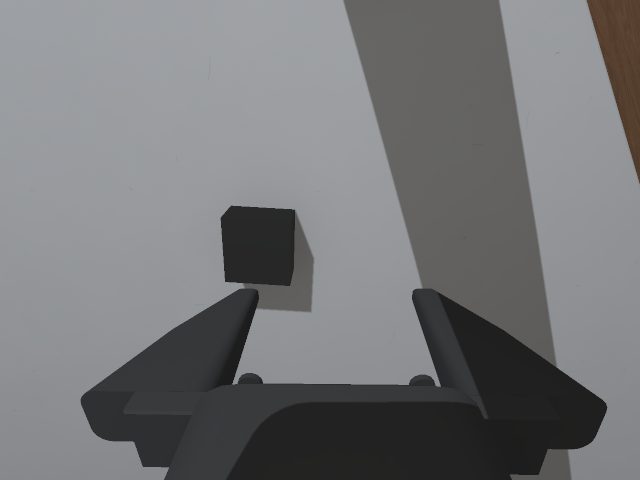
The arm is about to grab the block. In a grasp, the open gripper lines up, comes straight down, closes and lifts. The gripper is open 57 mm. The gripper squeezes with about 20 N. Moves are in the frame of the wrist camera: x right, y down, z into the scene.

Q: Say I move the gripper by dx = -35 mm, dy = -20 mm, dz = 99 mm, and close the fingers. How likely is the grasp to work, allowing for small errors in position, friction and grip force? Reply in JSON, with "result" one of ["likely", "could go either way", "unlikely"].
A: {"result": "could go either way"}

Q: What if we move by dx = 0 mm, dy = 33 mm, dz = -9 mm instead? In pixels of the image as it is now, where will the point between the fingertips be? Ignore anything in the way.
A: (335, 393)

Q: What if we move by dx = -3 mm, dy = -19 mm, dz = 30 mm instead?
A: (326, 242)

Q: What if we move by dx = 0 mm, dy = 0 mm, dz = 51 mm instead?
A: (330, 279)

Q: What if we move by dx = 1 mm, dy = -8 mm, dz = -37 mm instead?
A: (342, 287)
